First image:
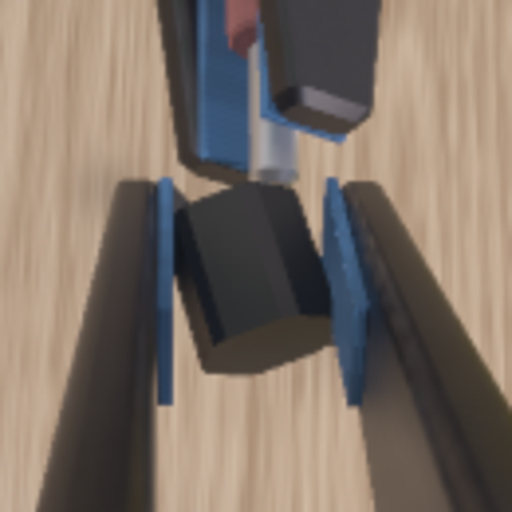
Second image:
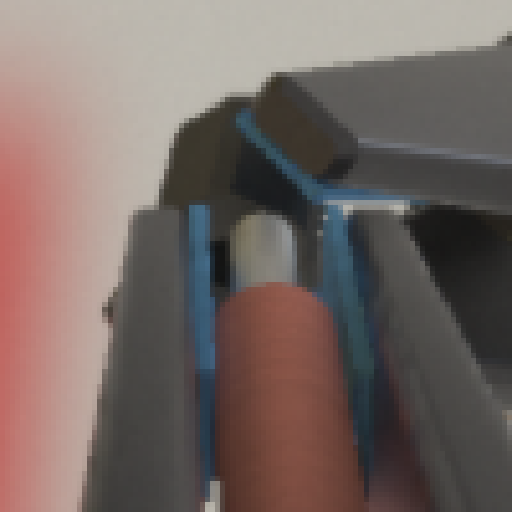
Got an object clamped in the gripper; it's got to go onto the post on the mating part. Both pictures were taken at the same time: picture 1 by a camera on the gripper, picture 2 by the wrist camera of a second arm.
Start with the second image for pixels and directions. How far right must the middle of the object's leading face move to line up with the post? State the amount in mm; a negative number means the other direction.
3.5

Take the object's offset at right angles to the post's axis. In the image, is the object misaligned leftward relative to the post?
Yes

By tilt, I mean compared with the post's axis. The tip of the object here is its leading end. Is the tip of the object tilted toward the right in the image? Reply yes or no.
no

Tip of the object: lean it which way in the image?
Right

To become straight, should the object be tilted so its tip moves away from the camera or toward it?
It should be tilted so its tip moves toward the camera.

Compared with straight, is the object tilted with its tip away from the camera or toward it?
It's tilted with its tip away from the camera.

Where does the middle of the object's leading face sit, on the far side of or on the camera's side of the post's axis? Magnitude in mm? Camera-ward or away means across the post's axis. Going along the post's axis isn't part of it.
4.8 mm to the far side

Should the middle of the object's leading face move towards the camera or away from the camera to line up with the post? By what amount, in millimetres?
4.8 mm towards
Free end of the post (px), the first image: [275, 187]
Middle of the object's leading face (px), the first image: [229, 215]
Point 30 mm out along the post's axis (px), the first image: [281, 412]
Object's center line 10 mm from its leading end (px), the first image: [252, 285]
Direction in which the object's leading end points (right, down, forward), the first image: [-0.25, -0.86, 0.43]
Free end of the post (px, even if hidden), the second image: [260, 236]
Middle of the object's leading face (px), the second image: [229, 263]
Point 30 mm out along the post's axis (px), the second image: [248, 125]
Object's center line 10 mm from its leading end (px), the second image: [241, 207]
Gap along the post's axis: 4.1 mm
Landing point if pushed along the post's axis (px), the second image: [230, 280]
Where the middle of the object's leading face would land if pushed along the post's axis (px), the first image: [229, 186]

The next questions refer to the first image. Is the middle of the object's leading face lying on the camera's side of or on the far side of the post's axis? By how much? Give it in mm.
0.7 mm to the camera's side

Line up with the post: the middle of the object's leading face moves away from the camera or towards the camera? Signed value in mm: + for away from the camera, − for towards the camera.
0.7
